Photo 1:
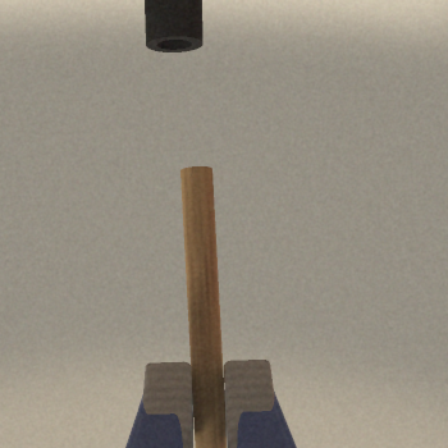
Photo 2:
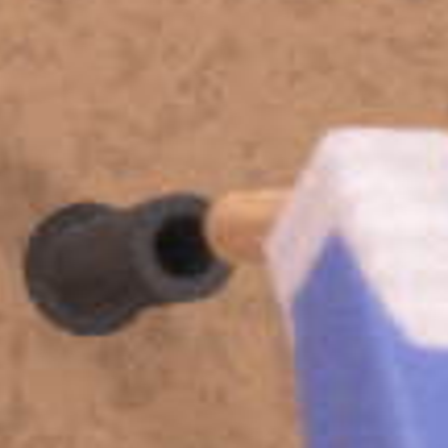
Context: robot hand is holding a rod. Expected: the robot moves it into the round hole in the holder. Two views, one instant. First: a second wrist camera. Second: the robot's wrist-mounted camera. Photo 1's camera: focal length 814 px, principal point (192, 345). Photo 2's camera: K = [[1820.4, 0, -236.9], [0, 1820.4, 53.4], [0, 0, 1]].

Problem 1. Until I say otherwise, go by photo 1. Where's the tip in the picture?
(196, 169)
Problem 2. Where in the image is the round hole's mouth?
(174, 44)
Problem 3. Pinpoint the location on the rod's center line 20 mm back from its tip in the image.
(203, 292)
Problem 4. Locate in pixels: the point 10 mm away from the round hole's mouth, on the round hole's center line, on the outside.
(176, 108)
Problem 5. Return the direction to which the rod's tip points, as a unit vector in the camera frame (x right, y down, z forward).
[-0.05, -1.00, -0.01]
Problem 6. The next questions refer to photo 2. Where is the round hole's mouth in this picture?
(185, 246)
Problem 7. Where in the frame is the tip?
(240, 229)
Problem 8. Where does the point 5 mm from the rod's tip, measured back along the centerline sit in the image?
(265, 228)
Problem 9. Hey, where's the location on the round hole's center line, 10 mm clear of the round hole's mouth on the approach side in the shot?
(228, 236)
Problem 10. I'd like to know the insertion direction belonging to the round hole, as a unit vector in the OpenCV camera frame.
[-0.11, 0.18, 0.98]
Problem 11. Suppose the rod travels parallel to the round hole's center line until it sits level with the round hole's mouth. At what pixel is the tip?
(151, 250)
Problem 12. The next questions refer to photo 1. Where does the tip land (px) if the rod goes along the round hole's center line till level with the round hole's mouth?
(192, 43)
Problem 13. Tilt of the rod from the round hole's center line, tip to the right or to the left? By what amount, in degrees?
1° left
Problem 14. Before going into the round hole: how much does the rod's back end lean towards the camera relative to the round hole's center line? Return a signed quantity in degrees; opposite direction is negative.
5
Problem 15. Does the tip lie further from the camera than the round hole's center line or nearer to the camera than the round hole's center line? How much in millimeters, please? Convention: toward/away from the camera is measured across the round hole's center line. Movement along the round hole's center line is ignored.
0.4 mm nearer
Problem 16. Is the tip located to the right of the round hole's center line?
Yes
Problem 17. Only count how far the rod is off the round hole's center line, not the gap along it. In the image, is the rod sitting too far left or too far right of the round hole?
Right
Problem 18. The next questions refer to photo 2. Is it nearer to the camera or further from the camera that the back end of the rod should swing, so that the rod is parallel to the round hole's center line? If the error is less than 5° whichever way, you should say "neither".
neither
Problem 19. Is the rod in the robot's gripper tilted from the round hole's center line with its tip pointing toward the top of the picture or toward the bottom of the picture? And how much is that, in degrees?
4° up
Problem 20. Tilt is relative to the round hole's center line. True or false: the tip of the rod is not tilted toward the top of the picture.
False
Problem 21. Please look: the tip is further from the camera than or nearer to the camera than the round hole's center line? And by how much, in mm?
2.9 mm nearer
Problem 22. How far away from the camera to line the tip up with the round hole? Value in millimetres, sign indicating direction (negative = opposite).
2.9
